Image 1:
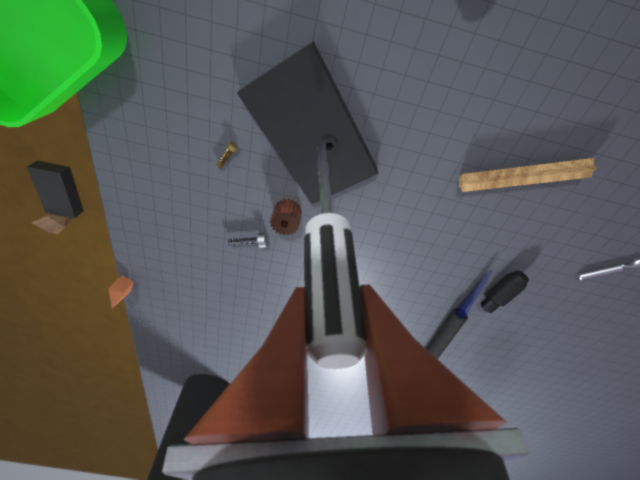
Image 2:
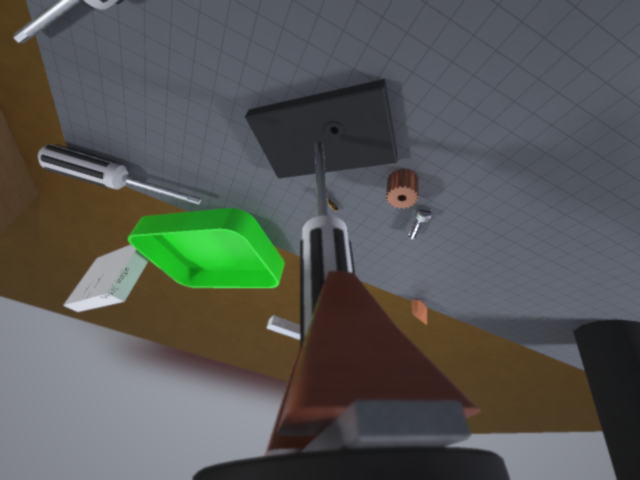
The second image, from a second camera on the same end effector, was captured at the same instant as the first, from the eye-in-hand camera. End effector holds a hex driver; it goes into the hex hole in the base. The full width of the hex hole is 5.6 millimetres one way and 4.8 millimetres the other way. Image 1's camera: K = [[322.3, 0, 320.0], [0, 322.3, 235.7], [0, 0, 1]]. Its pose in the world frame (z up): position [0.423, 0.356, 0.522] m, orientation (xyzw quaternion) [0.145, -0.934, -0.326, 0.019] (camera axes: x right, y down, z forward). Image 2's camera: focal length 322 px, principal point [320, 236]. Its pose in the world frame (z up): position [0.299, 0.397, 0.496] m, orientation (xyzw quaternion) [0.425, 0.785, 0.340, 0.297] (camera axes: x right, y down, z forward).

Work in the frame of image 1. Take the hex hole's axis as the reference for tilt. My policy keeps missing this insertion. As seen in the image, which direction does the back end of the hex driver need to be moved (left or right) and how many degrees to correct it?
Left, 7 degrees

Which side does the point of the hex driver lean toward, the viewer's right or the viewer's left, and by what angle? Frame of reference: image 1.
The viewer's left, 7°

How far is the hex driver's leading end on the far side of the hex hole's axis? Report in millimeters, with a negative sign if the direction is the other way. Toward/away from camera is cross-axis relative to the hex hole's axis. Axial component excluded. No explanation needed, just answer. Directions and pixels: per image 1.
-5.9

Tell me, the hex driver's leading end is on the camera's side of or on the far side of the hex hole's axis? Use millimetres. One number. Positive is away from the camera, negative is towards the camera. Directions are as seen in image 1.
-5.9

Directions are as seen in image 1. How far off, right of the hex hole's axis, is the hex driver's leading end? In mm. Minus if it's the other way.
-4.8

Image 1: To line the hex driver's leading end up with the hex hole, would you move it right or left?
Right

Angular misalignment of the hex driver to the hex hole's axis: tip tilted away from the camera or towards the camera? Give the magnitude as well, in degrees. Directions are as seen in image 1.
11° towards

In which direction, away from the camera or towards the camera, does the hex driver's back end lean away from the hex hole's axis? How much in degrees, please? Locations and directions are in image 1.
11° away
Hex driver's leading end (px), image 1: [321, 143]
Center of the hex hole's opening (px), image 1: [329, 146]
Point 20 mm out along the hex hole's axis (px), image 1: [327, 160]
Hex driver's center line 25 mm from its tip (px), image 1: [323, 171]
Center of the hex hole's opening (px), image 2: [334, 130]
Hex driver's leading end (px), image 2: [318, 145]
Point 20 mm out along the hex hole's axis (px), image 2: [328, 152]
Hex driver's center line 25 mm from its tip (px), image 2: [320, 173]
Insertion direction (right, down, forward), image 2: [0.18, -0.79, 0.59]
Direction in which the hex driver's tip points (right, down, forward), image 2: [-0.04, -0.76, 0.65]
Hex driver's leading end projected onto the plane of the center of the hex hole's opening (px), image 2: [322, 133]
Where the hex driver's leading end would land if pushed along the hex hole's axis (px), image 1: [322, 135]

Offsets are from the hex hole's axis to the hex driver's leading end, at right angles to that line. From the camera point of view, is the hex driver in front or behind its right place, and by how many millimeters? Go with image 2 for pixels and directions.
Behind, 4.1 mm

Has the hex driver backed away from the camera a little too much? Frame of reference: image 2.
Yes
